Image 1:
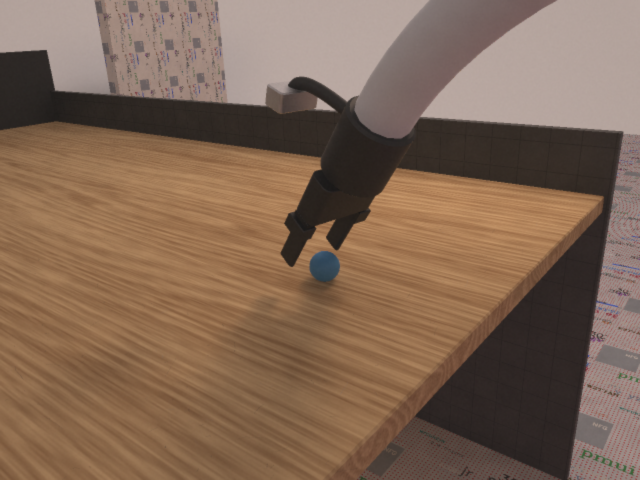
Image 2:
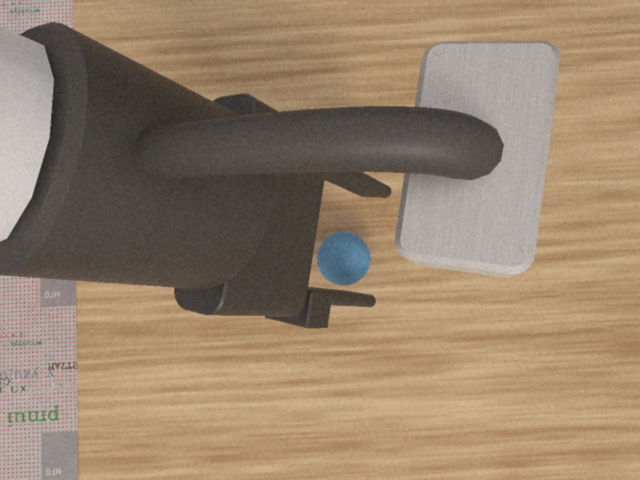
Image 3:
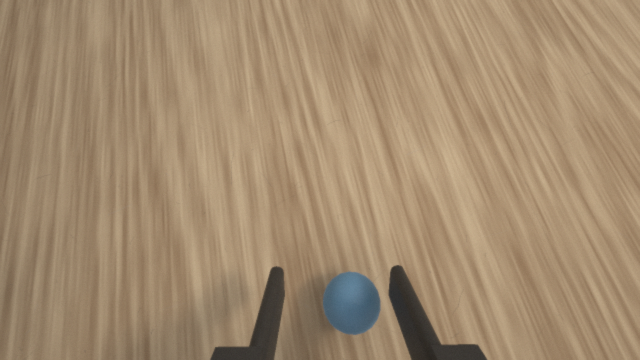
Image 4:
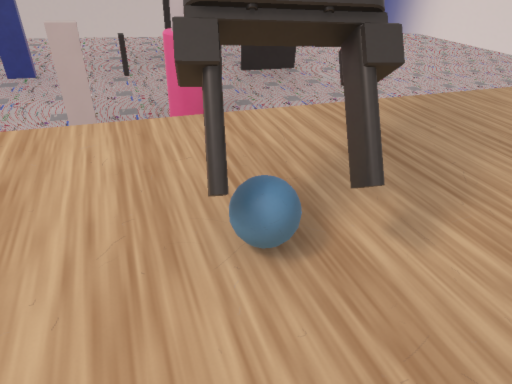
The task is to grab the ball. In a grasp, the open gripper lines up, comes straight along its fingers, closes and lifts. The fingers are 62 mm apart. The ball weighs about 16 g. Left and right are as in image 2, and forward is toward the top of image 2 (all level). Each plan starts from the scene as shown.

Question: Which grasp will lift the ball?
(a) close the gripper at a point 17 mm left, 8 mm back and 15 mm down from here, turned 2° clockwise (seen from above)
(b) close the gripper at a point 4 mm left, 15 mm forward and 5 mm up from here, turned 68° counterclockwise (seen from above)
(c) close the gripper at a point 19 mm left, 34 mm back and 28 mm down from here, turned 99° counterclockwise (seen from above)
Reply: (a)
